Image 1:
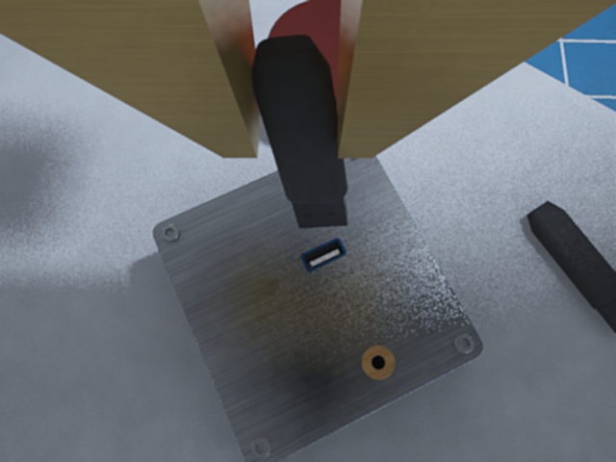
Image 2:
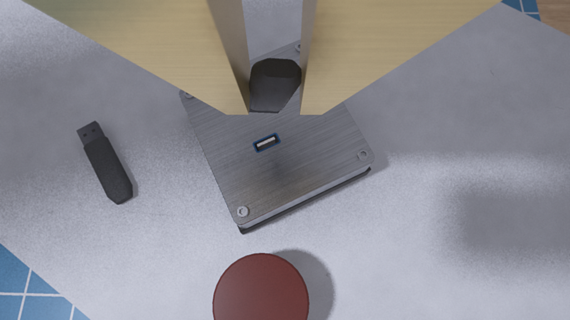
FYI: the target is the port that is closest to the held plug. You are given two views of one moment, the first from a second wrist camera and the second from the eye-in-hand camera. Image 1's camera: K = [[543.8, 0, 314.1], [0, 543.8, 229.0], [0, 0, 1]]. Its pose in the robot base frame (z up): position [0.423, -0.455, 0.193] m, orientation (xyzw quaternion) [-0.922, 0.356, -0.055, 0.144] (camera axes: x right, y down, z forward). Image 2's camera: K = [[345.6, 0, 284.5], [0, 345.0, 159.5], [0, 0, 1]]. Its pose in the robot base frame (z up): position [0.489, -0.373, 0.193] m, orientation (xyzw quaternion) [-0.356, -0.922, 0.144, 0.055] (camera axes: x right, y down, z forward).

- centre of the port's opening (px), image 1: (323, 254)
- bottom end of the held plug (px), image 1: (323, 220)
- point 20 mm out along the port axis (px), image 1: (324, 235)
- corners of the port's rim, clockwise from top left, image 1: (302, 256), (337, 239), (344, 253), (309, 269)
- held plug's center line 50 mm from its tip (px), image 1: (286, 56)
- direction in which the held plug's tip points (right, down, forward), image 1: [0.14, 0.54, 0.83]
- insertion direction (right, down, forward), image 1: [0.00, 0.30, 0.95]
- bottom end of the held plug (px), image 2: (263, 107)
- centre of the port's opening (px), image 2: (266, 142)
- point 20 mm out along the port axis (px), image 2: (264, 127)
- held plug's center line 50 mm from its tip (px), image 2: (278, 70)
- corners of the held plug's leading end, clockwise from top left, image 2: (249, 101), (278, 102), (278, 113), (248, 112)
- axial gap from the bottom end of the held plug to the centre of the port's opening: 37 mm
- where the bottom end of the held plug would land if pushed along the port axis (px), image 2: (268, 140)
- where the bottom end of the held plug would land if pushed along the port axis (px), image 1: (321, 258)
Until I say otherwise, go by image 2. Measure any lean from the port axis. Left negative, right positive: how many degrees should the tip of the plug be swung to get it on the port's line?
5.7°
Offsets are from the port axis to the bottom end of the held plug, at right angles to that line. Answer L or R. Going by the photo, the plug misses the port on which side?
R
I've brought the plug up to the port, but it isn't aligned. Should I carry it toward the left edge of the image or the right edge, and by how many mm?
The left edge, 1 mm
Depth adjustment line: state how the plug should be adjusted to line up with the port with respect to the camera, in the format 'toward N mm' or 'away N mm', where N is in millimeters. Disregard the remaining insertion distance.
toward 1 mm
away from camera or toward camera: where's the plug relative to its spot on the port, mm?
away from camera, 1 mm
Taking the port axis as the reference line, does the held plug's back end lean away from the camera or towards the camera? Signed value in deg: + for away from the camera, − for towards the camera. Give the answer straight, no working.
-16.2
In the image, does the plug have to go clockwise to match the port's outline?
No.
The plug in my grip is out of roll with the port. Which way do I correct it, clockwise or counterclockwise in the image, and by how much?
Counterclockwise, by 25.9°.
